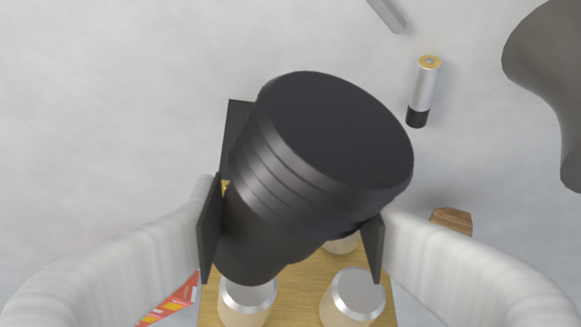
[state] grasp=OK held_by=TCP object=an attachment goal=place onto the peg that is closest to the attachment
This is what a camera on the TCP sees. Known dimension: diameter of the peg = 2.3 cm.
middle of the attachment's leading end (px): (246, 248)
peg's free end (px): (249, 282)
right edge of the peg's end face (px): (273, 287)
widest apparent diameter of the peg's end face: 48 px
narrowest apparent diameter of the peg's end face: 46 px
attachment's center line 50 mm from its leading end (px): (313, 164)
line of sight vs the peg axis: 23.6°
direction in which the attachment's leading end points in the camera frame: [-0.41, 0.57, 0.71]
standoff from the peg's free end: 28 mm
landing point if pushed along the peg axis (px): (240, 281)
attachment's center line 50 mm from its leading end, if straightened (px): (265, 153)
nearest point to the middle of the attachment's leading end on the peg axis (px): (257, 249)
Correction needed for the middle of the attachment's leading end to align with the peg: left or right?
right
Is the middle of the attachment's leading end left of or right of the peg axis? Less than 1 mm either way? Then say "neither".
left
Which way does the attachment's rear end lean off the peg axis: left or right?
right
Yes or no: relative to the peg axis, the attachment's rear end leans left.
no
